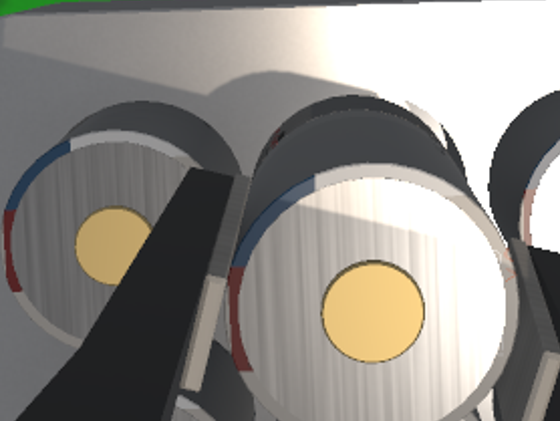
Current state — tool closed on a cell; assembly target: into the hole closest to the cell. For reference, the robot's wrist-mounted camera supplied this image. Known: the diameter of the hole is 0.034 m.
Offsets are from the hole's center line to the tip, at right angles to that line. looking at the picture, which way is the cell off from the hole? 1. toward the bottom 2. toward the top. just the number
2

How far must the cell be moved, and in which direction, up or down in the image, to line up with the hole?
1.3 mm down

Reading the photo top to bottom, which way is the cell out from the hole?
Toward the top

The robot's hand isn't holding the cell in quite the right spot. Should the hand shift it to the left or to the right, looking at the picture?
It should shift it to the right.

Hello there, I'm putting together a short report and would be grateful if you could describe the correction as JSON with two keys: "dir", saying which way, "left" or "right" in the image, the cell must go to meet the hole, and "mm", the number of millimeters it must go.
{"dir": "right", "mm": 2.6}

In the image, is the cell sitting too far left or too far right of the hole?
Left
